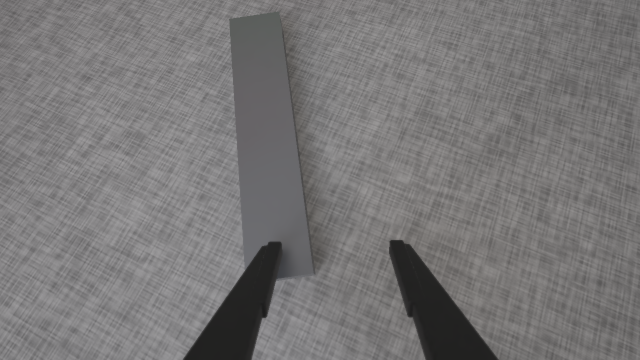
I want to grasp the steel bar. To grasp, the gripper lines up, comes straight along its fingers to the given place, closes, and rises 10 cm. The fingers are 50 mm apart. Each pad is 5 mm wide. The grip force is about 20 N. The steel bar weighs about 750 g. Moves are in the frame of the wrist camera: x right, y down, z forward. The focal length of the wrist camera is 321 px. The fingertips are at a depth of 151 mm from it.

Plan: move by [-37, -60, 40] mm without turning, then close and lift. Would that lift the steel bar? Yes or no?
Yes

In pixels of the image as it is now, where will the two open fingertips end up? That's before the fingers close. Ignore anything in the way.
[228, 133] and [312, 131]
